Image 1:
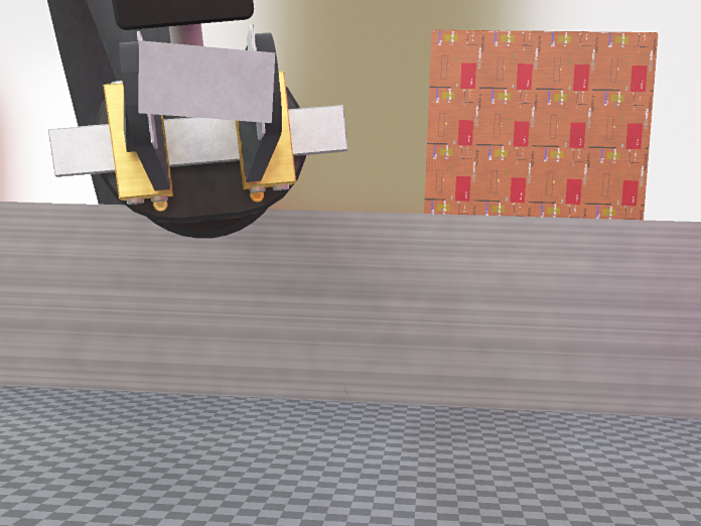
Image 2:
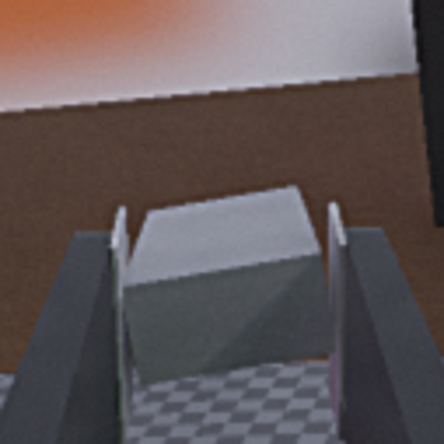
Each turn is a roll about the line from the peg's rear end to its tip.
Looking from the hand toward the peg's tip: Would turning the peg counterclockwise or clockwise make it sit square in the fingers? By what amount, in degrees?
Clockwise, 9°
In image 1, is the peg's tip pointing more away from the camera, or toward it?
Toward
